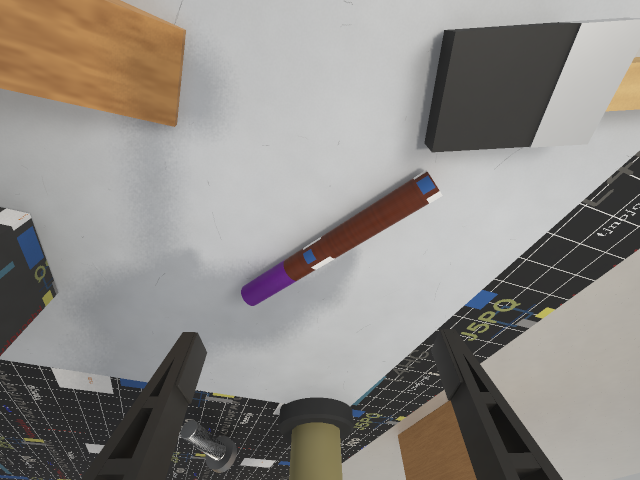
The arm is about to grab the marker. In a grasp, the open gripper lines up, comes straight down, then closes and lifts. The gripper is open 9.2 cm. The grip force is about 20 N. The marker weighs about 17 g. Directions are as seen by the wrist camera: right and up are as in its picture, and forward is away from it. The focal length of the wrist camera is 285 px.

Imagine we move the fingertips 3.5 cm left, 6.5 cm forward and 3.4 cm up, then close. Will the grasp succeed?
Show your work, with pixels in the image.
Open fingertips: (190, 251) and (337, 249)
Their height above the table: 0.7 cm
Way in: a finger hits the marker at (339, 250).
Answer: No
